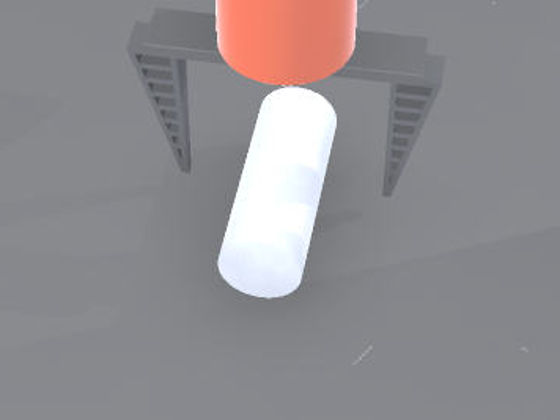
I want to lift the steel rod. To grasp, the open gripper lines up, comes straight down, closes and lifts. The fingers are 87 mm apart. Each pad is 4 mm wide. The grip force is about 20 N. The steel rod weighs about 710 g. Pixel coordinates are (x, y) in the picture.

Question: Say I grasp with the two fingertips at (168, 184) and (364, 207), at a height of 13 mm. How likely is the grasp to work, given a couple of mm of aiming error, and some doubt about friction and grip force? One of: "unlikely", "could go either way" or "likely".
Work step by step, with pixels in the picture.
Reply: Way in: clear.
The fingers overlap it by 22 mm from their tips.
Width at the pads: 34 mm
Once gripped, the pads press on it head-on.
Weight: about 710 g
Center of mass: (279, 189), 1 mm horizontally from the middle of where it's gripped
The pads can hold that.
Answer: likely
